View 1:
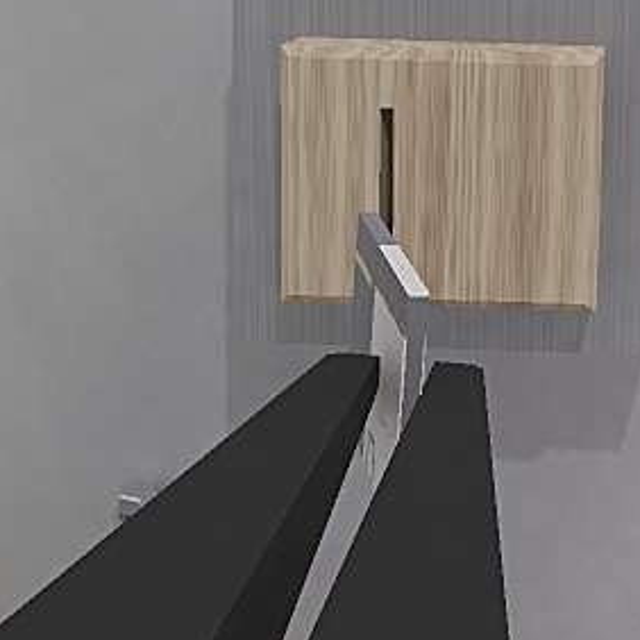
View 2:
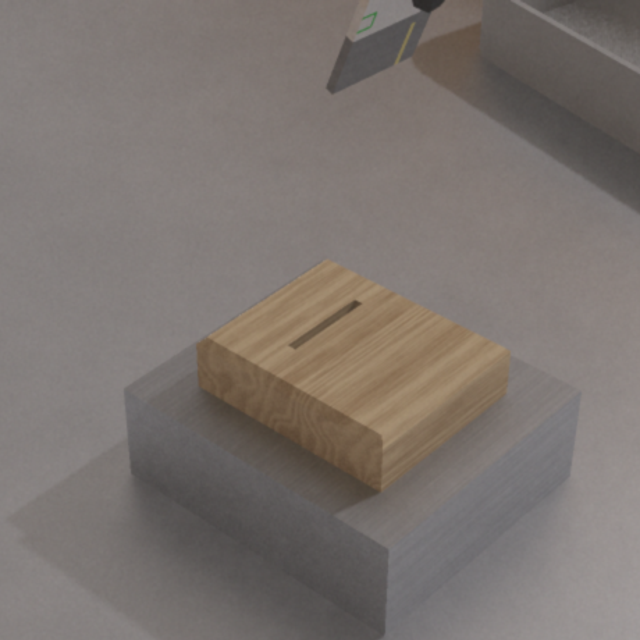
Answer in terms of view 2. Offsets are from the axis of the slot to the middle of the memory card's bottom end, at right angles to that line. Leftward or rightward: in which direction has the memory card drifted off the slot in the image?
Rightward
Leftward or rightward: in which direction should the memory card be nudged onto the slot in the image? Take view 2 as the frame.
Leftward
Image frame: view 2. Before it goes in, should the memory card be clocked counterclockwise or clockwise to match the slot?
counterclockwise
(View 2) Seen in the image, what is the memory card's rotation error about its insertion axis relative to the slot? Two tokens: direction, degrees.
clockwise 3.7
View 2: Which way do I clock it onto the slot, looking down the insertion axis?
Counterclockwise
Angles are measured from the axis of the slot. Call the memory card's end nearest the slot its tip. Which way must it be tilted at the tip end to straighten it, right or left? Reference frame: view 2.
right
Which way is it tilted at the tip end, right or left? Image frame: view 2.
left
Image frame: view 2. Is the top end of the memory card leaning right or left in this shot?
Right.
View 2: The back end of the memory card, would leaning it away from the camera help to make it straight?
Yes
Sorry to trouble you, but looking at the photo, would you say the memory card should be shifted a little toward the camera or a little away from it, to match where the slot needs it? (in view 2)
away
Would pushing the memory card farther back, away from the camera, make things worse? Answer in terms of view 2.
No
